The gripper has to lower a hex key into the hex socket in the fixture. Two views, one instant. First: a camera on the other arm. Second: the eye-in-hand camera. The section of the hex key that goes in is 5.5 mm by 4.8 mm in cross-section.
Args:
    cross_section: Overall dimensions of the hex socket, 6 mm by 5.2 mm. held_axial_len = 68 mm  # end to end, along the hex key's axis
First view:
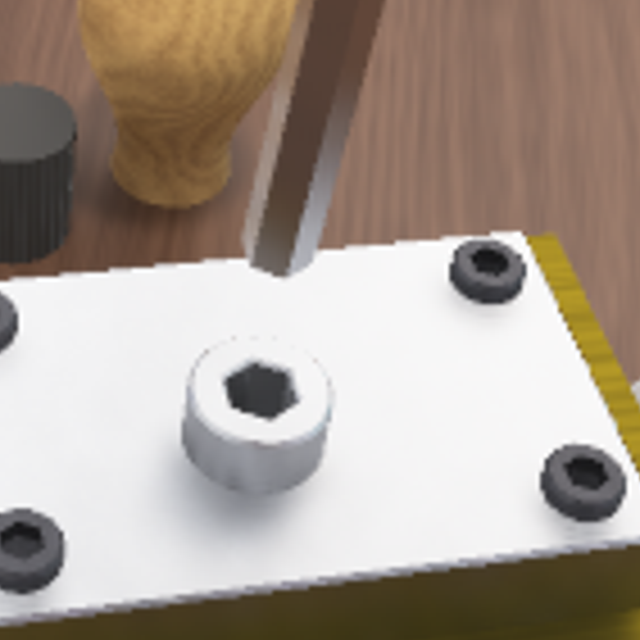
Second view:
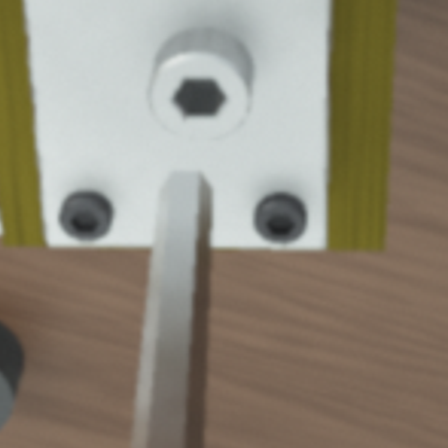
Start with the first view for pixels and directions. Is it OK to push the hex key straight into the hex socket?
Not yet. Swing the hex key's tail end 3.3° left and 2.1° away from the camera, pivoting on its leading end. Shift the hex key 0.5 mm right. Then slide it straight in.
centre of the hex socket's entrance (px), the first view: [261, 388]
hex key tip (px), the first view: [276, 254]
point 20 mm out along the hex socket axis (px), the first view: [292, 203]
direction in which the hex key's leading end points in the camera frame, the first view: [-0.12, 0.71, 0.70]
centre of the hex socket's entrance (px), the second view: [199, 99]
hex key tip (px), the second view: [186, 188]
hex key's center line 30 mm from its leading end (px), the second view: [169, 416]
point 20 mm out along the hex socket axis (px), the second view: [181, 216]
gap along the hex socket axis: 14.9 mm
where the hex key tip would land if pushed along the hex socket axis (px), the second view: [199, 104]
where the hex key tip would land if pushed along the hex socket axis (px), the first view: [254, 388]
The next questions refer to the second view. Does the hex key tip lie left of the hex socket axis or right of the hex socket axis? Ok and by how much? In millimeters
right, 0.1 mm
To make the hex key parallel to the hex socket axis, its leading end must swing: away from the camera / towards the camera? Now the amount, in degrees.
towards, 2.8°
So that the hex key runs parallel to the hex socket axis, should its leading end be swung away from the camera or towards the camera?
towards
